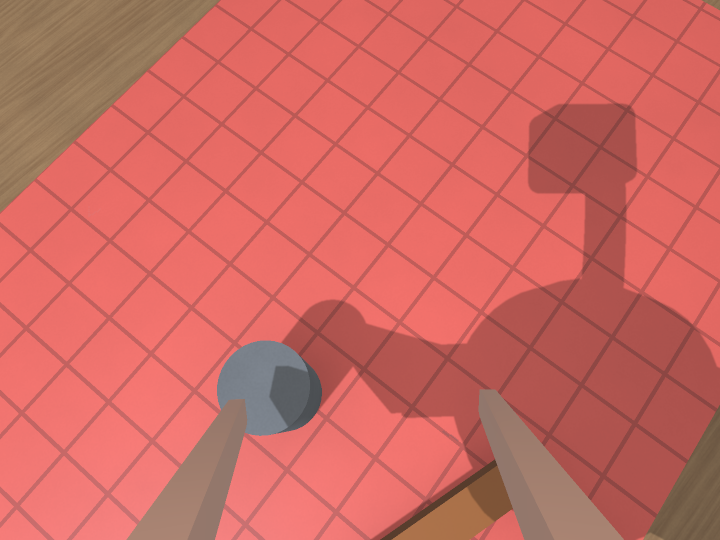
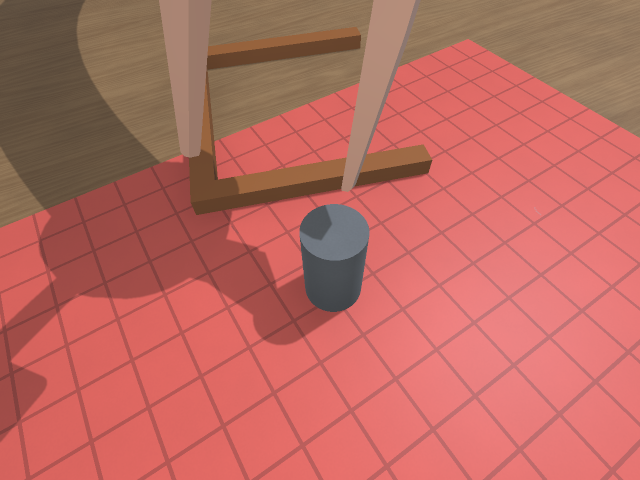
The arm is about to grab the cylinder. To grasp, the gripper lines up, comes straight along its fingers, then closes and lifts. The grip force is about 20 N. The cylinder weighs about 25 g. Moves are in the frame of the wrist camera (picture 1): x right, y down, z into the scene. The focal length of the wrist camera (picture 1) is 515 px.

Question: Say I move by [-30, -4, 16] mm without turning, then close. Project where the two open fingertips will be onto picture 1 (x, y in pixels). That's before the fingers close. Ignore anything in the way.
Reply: [155, 381] and [364, 373]

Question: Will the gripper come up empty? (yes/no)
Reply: yes

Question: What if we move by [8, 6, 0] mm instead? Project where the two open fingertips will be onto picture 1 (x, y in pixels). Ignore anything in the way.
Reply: [276, 433] and [509, 424]
